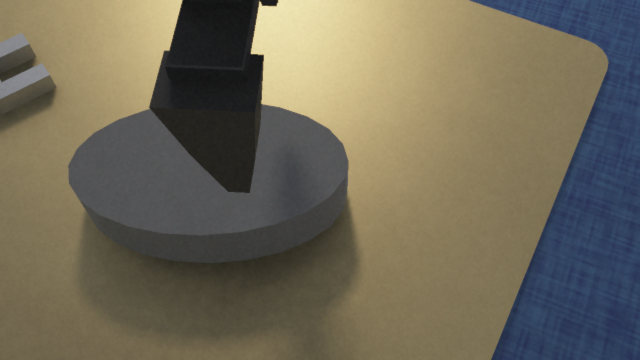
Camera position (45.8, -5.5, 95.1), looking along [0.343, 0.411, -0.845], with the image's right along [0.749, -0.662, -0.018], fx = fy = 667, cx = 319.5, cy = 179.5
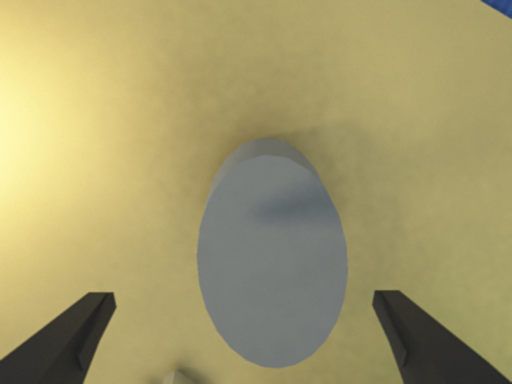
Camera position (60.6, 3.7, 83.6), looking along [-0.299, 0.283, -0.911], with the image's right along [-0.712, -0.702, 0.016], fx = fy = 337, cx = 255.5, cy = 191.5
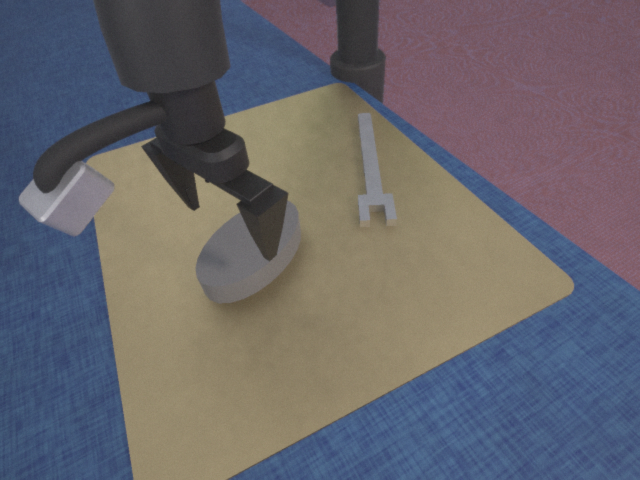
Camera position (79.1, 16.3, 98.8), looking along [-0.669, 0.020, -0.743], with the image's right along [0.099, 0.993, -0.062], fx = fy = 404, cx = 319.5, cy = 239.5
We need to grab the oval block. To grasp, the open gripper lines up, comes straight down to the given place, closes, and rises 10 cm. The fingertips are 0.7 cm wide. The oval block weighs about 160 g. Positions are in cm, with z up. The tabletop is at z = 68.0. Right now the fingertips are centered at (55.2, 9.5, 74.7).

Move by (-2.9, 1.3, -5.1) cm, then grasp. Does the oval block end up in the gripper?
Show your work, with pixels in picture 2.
Open fingertips: (184, 274) and (354, 273)
Their height above the table: 1.6 cm
Way in: clear.
The fingers overlap it by 1.1 cm from their tips.
Width at the pads: 7.0 cm
Once gripped, the pads press on it about 5° from head-on.
Weight: about 160 g
Center of mass: (271, 261), 0.6 cm horizontally from the middle of where it's gripped
The pads can hold that.
Answer: Yes

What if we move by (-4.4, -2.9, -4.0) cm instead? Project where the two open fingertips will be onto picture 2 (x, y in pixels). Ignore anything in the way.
(264, 254) and (452, 253)

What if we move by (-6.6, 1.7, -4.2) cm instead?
(231, 329) and (397, 327)

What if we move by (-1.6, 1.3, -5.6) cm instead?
(167, 253) and (336, 252)

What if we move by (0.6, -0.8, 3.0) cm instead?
(68, 355) and (424, 352)

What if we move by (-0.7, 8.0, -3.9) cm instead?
(63, 341) and (232, 339)
